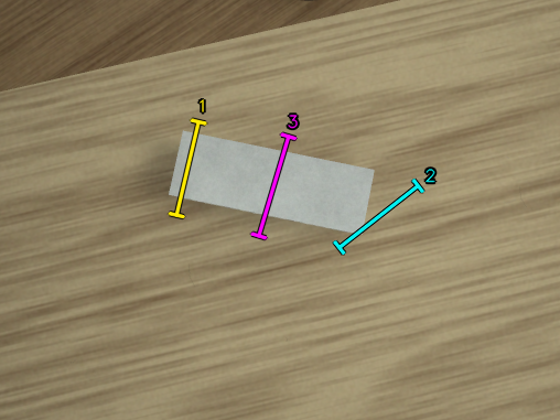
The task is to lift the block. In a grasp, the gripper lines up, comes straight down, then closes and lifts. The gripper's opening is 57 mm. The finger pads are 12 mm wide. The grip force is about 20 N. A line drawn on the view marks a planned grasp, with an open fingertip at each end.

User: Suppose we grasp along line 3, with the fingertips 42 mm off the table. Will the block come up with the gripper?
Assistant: Yes
